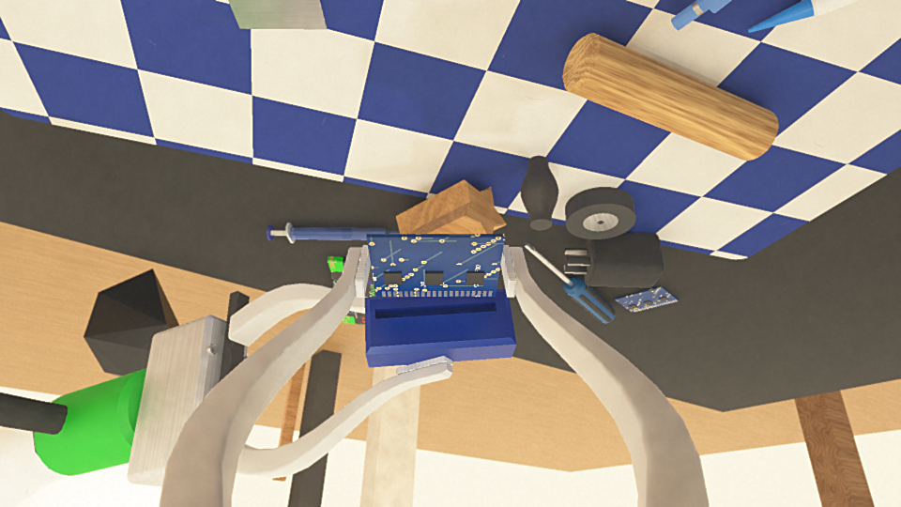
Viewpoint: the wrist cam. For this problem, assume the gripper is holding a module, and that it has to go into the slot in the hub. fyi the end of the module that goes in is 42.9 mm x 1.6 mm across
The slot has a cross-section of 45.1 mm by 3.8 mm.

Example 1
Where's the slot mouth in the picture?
(436, 310)

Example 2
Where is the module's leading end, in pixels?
(435, 295)

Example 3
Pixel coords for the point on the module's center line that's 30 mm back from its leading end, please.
(435, 246)

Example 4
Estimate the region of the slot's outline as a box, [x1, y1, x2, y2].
[374, 301, 496, 318]

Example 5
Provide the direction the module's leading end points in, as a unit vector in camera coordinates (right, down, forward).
[-0.02, 0.58, 0.81]

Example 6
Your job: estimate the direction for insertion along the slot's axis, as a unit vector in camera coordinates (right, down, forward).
[-0.04, 0.51, 0.86]

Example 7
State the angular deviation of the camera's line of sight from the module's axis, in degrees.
31°

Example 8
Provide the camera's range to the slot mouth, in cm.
21.0 cm

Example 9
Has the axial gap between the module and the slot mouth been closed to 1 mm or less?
No

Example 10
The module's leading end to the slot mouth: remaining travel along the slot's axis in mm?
8 mm

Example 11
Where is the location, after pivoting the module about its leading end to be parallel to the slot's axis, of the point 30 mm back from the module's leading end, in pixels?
(437, 253)

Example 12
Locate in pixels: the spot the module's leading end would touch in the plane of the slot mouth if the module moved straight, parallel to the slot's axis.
(435, 304)

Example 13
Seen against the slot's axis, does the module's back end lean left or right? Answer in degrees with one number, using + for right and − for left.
-1

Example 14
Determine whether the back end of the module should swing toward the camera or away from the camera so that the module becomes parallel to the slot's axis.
Toward

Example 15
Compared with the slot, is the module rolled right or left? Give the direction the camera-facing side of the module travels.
Left

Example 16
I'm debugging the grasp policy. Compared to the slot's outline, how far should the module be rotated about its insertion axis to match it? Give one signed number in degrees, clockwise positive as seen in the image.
-4°

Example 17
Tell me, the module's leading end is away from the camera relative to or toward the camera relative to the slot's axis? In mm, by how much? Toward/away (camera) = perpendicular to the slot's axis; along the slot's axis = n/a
Away, 2 mm

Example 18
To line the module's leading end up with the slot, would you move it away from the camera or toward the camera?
Toward
